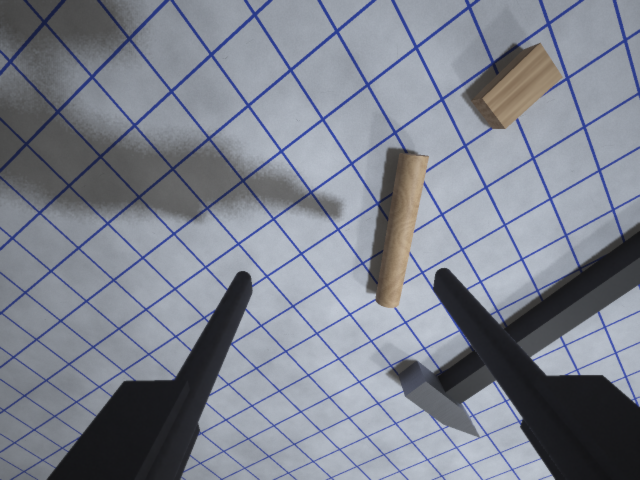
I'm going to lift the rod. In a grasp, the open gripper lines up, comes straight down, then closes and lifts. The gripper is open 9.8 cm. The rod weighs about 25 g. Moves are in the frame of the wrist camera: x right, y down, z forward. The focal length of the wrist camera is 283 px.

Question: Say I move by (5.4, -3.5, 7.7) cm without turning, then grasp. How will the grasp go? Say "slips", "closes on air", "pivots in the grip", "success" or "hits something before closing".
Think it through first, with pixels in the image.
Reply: Open fingertips: (341, 225) and (462, 223)
Their height above the table: 0.5 cm
Way in: clear.
The fingers overlap it by 1.6 cm from their tips.
Width at the pads: 2.1 cm
Once gripped, the pads press on it about 5° from head-on.
Weight: about 25 g
Center of mass: (399, 235), 0.7 cm horizontally from the middle of where it's gripped
The pads can hold that.
Answer: success
